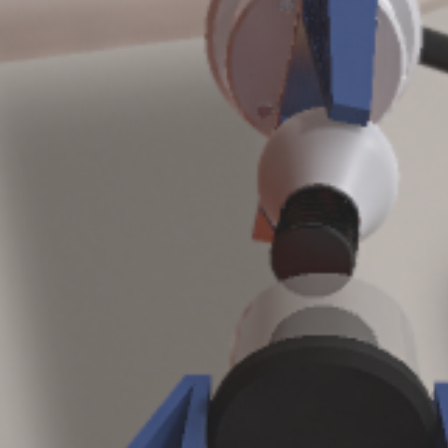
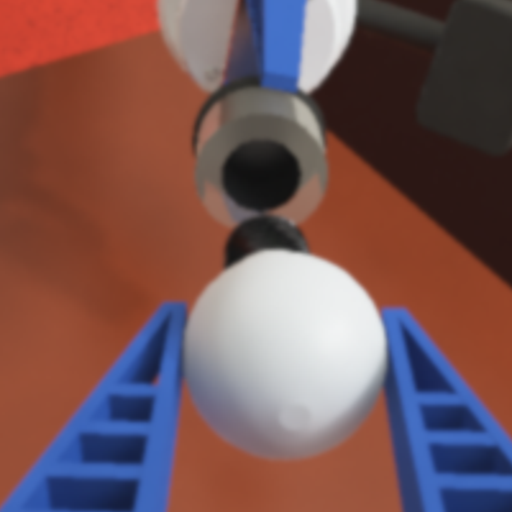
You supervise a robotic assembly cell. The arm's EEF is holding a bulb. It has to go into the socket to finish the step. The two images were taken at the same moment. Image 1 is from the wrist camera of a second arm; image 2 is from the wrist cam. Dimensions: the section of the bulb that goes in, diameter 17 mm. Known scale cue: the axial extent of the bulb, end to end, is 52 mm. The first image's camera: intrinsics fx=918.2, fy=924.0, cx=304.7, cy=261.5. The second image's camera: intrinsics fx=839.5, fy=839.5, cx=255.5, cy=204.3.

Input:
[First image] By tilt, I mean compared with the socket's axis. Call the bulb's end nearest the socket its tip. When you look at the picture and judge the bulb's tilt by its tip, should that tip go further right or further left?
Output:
The tip should go further right.
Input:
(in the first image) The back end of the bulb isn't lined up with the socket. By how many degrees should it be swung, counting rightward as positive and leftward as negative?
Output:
-4°
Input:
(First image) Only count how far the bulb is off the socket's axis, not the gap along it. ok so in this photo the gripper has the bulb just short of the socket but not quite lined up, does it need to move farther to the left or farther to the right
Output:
farther to the right
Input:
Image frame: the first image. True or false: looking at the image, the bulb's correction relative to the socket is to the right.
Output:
True
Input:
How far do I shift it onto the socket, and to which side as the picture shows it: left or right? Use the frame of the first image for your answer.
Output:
2.6 mm to the right
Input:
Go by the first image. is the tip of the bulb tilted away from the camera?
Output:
yes
